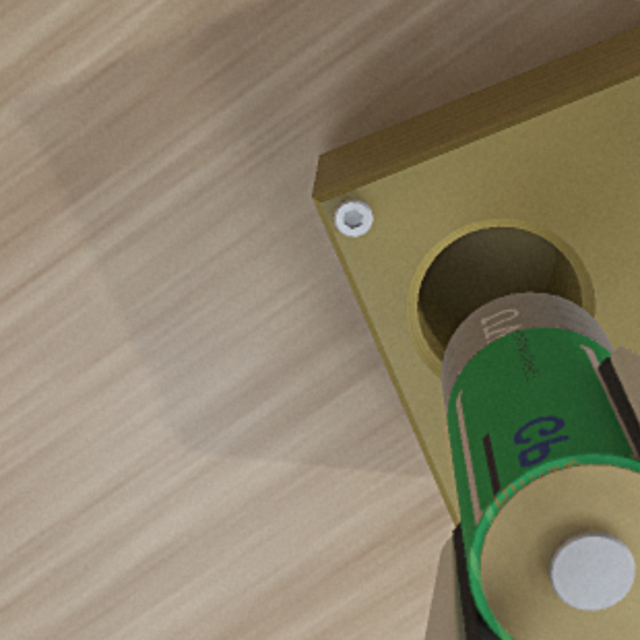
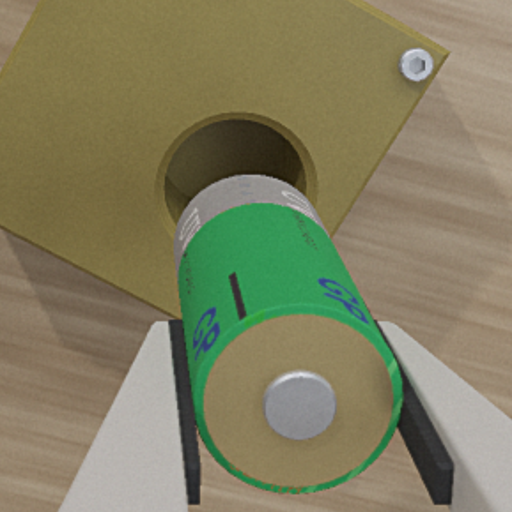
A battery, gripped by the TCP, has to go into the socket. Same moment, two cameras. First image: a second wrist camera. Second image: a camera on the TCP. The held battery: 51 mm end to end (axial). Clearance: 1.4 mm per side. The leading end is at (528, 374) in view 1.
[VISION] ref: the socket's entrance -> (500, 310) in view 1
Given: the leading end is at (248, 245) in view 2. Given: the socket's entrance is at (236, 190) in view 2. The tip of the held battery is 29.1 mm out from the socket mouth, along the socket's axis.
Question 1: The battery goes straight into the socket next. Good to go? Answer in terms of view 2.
Yes. It's lined up and straight, so push it straight in.
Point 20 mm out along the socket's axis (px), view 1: (515, 355)
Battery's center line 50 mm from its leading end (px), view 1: (590, 566)
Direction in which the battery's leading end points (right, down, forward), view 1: [0.00, -0.20, 0.98]
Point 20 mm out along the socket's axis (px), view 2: (248, 227)
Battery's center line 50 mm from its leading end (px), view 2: (298, 402)
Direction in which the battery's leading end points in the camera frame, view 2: [0.00, -0.20, 0.98]
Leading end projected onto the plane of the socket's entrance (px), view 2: (231, 189)
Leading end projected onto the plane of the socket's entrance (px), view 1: (505, 306)
